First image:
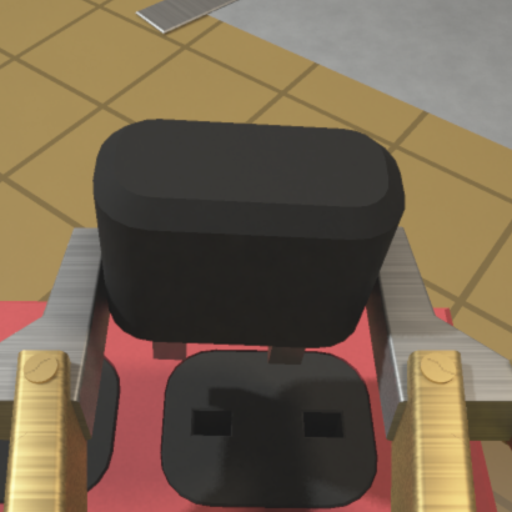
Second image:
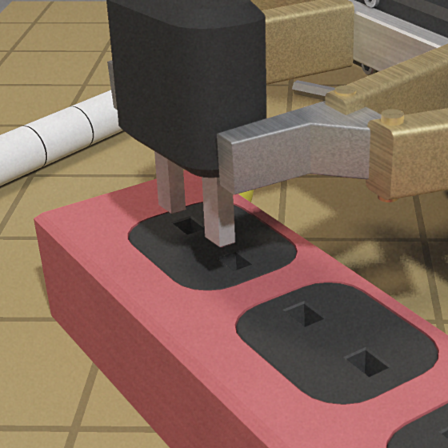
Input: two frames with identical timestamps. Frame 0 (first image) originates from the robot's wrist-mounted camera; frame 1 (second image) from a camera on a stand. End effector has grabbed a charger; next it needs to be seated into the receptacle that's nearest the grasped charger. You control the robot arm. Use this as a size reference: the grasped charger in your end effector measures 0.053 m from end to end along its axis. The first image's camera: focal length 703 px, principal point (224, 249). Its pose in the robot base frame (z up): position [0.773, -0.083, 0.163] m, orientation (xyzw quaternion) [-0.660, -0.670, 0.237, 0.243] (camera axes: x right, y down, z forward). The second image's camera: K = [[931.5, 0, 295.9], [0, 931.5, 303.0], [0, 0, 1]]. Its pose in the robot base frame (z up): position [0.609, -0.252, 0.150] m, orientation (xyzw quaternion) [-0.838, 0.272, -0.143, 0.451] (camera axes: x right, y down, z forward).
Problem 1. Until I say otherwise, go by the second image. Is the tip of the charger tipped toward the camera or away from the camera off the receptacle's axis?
toward

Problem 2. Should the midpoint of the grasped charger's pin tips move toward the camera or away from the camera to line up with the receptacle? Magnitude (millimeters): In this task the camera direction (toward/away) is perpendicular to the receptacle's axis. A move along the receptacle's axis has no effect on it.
12 mm away

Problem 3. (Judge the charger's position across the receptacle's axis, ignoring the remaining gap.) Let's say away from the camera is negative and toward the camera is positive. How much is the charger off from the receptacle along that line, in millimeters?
+12 mm

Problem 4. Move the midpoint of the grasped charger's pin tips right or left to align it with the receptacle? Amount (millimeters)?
4 mm right

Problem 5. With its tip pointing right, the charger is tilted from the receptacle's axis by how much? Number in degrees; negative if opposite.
-1

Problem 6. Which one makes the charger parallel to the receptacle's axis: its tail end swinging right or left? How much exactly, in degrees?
1° left
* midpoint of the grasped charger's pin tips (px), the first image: (227, 354)
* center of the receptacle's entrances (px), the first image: (267, 422)
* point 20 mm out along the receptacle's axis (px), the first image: (274, 372)
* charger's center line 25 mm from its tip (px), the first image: (236, 280)
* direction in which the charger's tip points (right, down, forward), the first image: [-0.06, 0.60, 0.80]
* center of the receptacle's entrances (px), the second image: (211, 242)
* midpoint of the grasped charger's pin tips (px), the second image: (195, 224)
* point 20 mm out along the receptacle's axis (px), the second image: (206, 169)
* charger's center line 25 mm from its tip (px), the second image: (189, 121)
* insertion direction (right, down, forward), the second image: [0.01, 0.83, 0.55]
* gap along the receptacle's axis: 12 mm
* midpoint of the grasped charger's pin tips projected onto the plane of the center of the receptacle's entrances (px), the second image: (198, 266)
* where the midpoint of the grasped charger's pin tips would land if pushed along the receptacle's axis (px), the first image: (226, 383)
